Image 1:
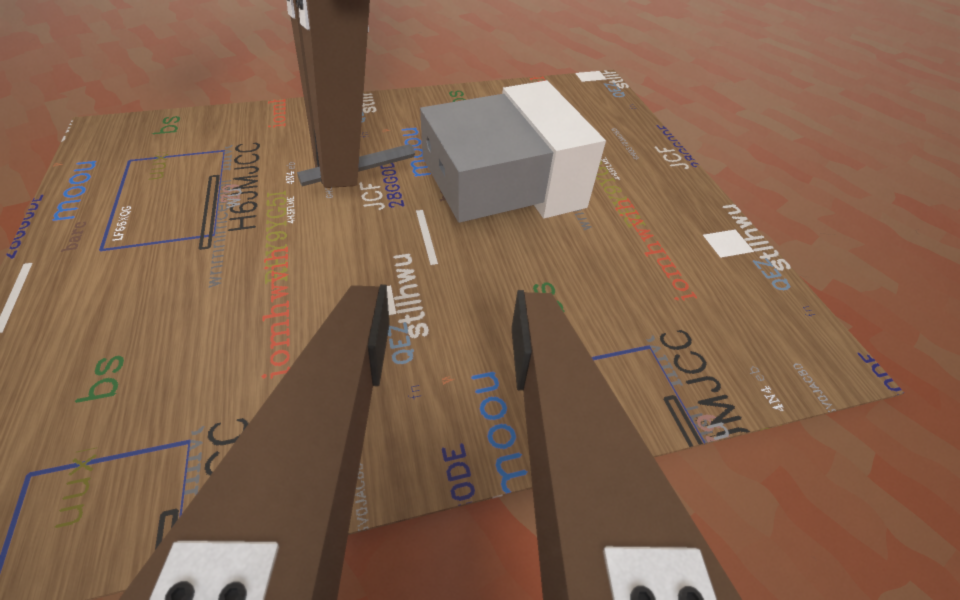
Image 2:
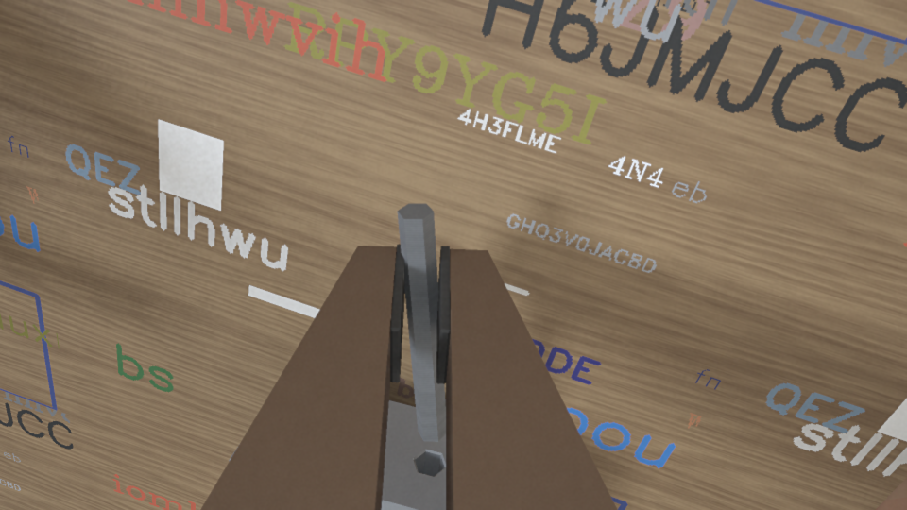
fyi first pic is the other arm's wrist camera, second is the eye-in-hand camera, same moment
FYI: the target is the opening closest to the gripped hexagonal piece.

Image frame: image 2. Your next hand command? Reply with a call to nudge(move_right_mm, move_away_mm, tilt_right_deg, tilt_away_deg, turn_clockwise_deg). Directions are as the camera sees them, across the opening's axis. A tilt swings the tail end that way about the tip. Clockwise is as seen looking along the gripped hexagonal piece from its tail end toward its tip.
nudge(0.3, -1.5, 8, 0, 8)
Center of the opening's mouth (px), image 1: (428, 144)
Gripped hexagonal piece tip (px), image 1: (412, 150)
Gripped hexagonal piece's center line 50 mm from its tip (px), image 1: (323, 173)
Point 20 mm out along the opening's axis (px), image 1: (393, 151)
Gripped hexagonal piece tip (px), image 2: (432, 431)
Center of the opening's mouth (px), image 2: (429, 462)
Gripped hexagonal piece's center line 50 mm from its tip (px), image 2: (419, 263)
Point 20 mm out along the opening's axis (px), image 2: (436, 406)
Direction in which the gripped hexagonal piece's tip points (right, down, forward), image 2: [0.04, 0.84, 0.54]
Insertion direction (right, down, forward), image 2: [-0.10, 0.83, 0.54]
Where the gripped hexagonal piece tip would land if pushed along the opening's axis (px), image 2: (429, 457)
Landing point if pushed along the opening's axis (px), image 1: (429, 147)
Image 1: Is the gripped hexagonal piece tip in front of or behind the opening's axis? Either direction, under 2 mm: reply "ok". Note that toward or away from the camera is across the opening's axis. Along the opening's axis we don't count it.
ok
